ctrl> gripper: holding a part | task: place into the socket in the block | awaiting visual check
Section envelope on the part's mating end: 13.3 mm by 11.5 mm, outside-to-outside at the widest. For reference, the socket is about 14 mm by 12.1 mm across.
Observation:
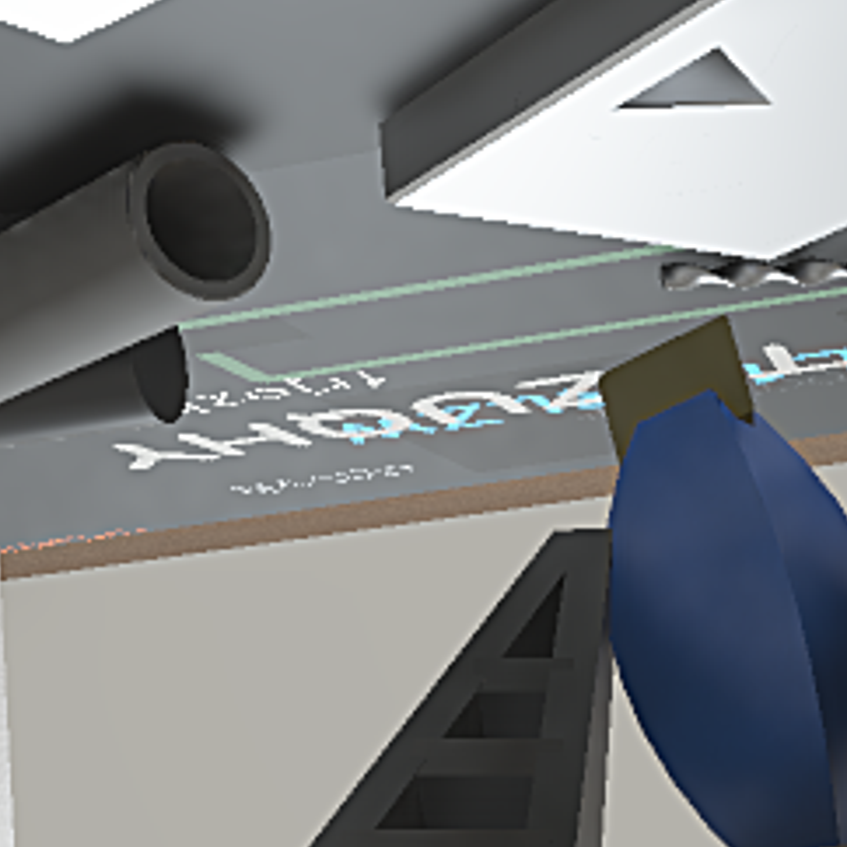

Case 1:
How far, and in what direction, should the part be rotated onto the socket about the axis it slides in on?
22.3 degrees counterclockwise
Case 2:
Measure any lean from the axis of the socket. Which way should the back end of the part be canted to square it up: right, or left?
It should be canted left.
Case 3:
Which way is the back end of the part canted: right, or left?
It's canted right.
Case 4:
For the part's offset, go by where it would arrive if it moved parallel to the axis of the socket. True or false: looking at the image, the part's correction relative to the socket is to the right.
True
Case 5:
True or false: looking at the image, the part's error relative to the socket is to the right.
False
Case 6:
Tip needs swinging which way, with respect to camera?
Toward the camera.
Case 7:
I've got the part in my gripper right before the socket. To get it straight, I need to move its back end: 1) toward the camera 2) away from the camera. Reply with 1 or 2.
2
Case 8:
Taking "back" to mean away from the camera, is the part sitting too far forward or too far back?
too far forward
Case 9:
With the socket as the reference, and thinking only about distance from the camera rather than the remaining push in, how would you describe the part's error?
Closer to the camera than the target
